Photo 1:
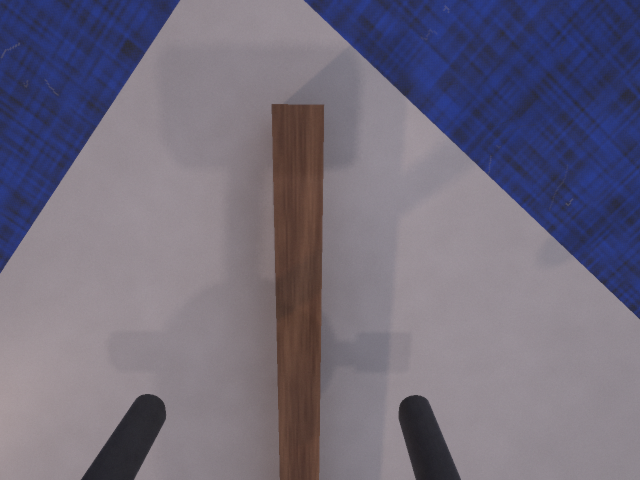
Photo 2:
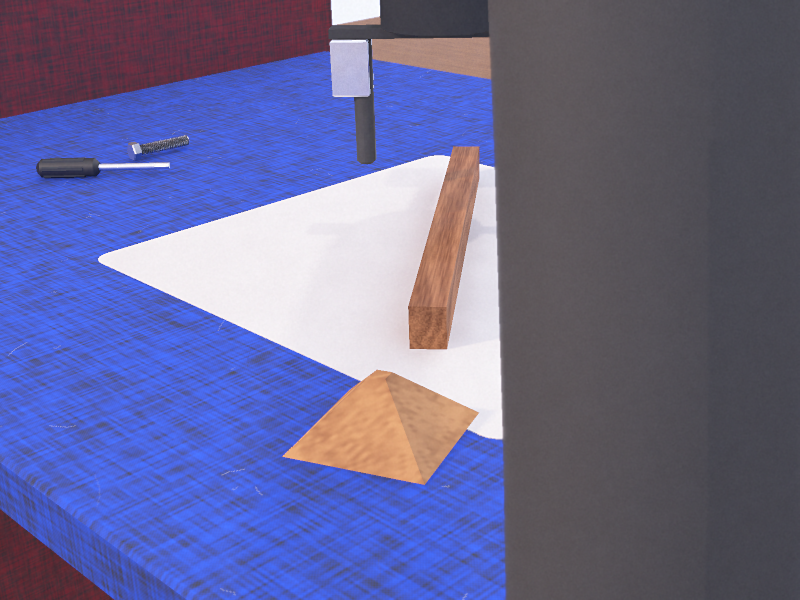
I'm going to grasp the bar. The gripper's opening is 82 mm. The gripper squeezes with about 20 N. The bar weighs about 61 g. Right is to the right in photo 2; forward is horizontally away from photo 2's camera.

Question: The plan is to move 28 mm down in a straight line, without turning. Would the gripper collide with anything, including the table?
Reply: No.
